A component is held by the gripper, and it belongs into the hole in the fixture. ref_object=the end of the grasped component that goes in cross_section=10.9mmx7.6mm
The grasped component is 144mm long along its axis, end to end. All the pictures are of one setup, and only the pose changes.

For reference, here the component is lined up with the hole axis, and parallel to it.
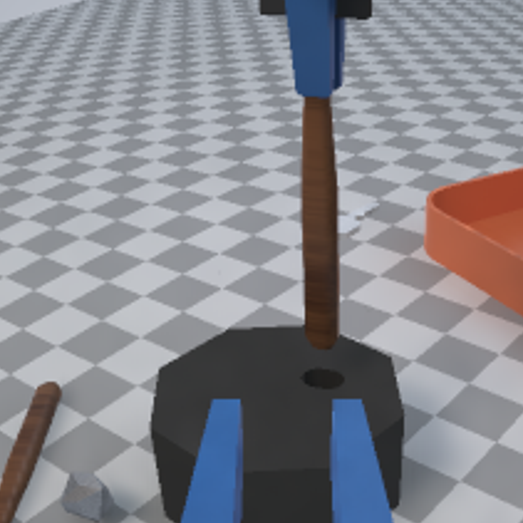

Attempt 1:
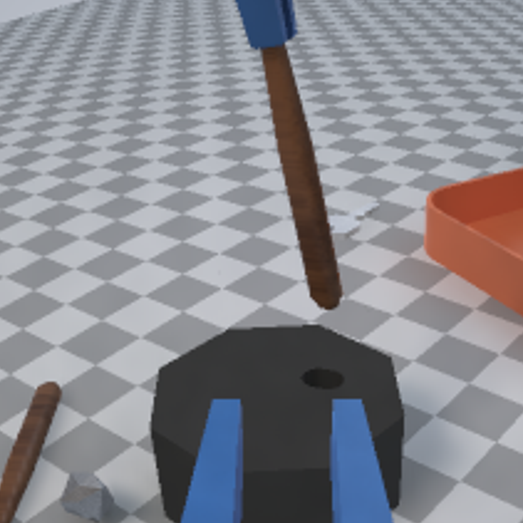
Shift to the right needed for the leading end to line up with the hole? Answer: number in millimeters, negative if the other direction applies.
-2.2

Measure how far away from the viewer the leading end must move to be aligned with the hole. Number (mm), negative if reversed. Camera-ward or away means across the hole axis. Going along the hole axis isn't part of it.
0.1

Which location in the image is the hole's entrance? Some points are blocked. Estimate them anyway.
x=323, y=378

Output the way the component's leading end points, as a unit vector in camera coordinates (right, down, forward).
[0.20, 0.79, 0.58]

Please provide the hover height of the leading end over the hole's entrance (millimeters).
27.3 mm

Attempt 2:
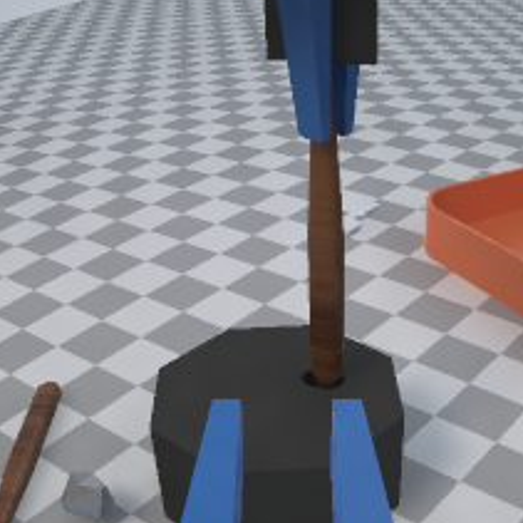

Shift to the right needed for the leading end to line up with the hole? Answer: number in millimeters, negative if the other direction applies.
-1.6

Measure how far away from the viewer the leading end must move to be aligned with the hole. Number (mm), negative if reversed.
0.6

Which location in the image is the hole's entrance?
x=323, y=378

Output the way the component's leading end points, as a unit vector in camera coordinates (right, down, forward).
[0.04, 0.78, 0.63]

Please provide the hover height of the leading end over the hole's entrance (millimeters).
0.2 mm

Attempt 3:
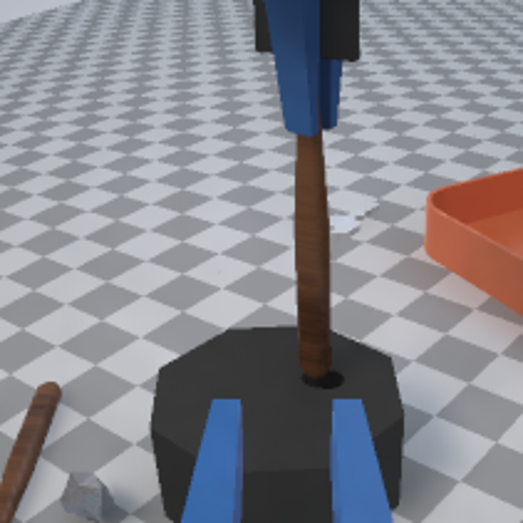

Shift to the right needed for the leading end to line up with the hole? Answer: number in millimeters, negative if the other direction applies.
2.4

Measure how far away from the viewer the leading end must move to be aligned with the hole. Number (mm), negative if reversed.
-0.9

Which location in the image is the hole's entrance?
x=323, y=378

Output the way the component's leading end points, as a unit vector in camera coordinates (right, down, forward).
[0.04, 0.78, 0.63]

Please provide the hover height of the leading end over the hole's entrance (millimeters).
1.4 mm

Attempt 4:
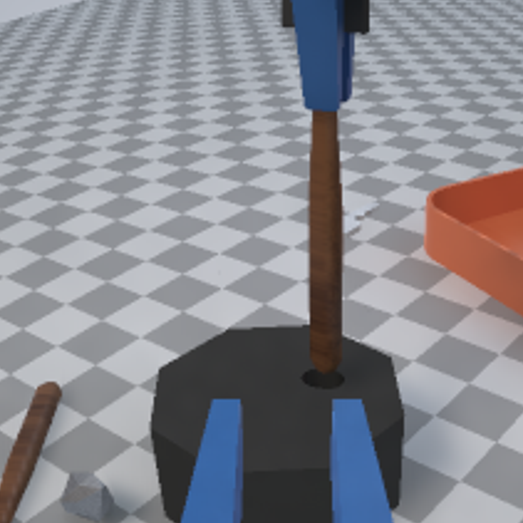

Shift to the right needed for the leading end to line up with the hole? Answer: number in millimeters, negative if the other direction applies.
-0.9

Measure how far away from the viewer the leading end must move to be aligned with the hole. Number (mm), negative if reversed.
6.9

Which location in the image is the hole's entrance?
x=323, y=378

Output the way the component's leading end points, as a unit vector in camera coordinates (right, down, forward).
[0.02, 0.85, 0.53]

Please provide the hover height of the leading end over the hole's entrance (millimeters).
8.3 mm
